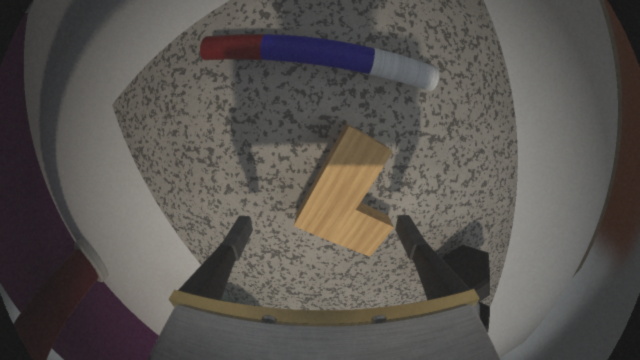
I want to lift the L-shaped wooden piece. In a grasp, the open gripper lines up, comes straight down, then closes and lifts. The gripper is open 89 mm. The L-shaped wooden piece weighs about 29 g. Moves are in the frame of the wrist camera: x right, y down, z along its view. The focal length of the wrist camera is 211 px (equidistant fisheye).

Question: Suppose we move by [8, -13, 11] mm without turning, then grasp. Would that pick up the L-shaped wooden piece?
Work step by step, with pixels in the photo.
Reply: Open fingertips: [267, 200] and [401, 199]
Their height above the table: 10 mm
Way in: clear.
The fingers overlap it by 6 mm from their tips.
Width at the pads: 37 mm
Once gripped, the pads press on it about 25° from head-on.
Weight: about 29 g
Center of mass: [347, 200], 10 mm horizontally from the middle of where it's gripped
The pads can hold that.
Answer: Yes

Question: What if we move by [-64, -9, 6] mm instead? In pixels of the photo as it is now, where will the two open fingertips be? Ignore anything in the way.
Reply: [176, 203] and [292, 207]

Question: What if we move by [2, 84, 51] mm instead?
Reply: [277, 297] and [372, 297]

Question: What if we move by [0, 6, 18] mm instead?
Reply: [260, 227] and [386, 226]

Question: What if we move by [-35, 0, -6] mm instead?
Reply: [200, 221] and [342, 226]
